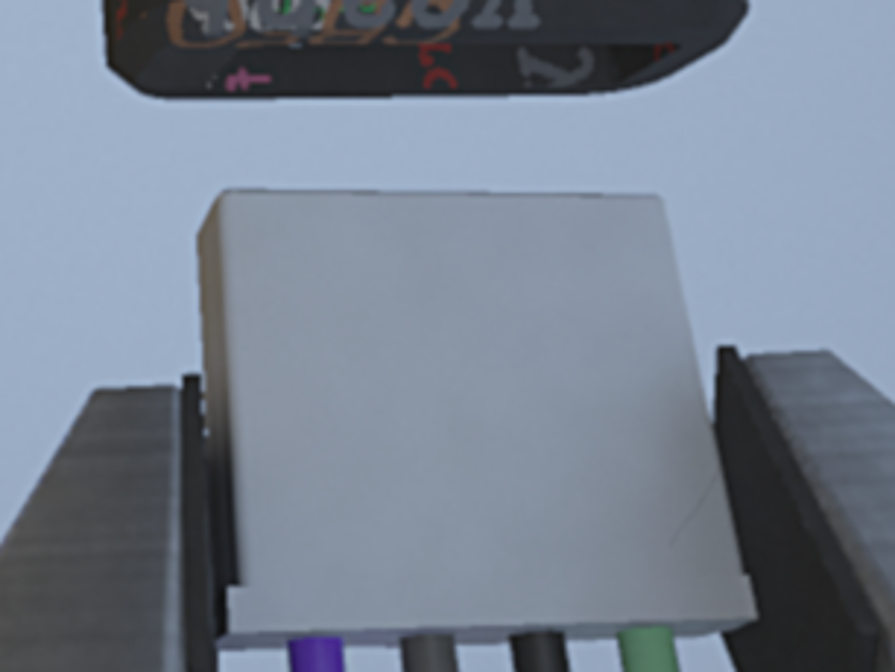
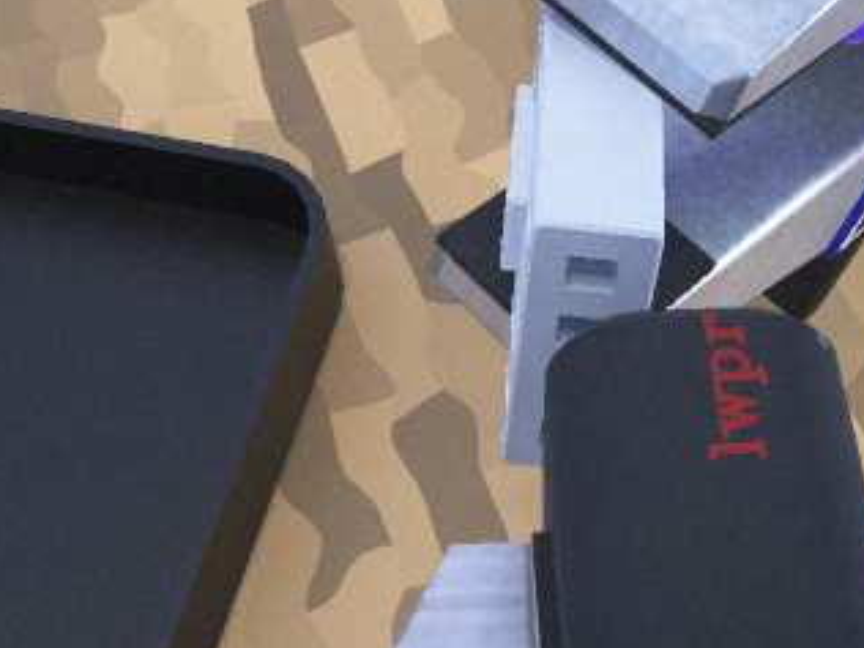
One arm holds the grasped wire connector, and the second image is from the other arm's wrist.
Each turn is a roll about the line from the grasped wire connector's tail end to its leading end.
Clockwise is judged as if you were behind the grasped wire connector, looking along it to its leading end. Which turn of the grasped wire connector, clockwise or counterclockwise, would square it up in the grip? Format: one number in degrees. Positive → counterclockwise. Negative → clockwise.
+11.4
